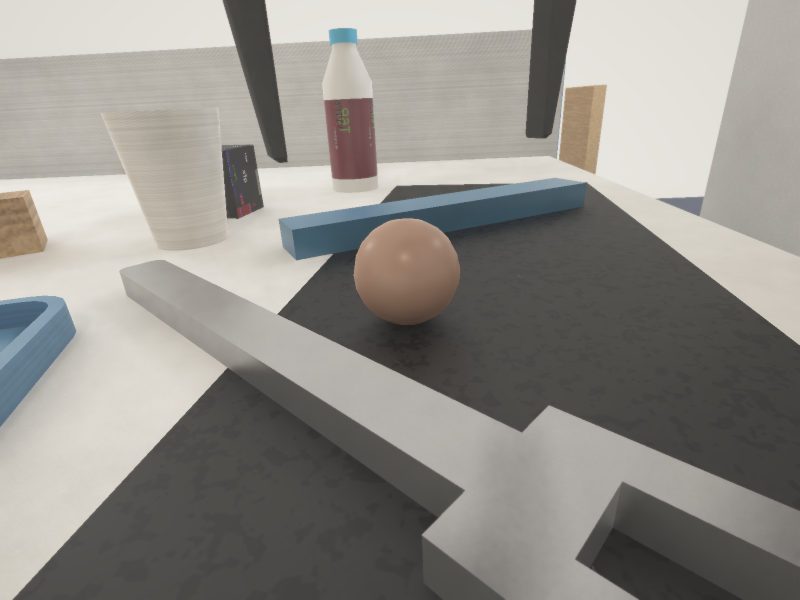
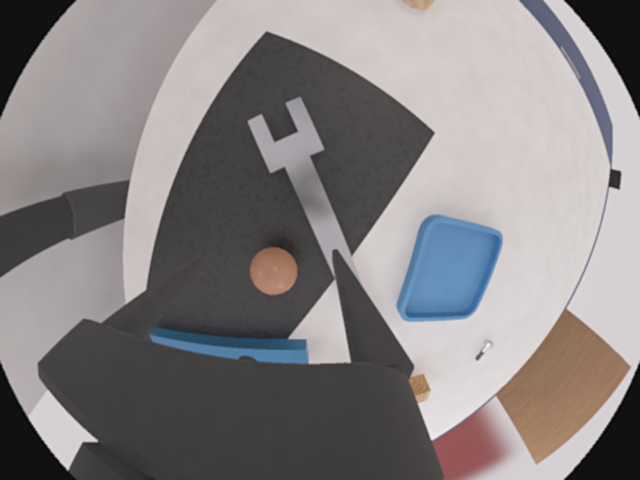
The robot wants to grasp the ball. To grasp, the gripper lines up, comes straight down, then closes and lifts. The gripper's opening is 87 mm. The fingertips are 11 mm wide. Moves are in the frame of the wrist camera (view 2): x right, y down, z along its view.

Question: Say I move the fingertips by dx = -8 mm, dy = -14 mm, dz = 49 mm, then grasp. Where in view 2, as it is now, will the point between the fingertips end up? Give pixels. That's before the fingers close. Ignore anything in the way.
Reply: (272, 237)

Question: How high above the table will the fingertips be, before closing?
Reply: 29 mm

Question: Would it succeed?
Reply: No.

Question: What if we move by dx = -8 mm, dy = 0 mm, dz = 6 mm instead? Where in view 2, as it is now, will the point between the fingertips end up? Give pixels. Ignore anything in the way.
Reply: (260, 255)

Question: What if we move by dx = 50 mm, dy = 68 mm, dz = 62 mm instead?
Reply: (335, 318)

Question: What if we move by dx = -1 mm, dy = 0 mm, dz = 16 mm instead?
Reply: (272, 254)

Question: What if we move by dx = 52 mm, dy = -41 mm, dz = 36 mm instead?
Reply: (339, 204)

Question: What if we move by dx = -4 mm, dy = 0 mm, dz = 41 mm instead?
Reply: (275, 252)

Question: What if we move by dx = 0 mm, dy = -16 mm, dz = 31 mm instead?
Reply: (277, 233)

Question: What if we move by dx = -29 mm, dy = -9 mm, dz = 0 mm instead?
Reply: (230, 242)
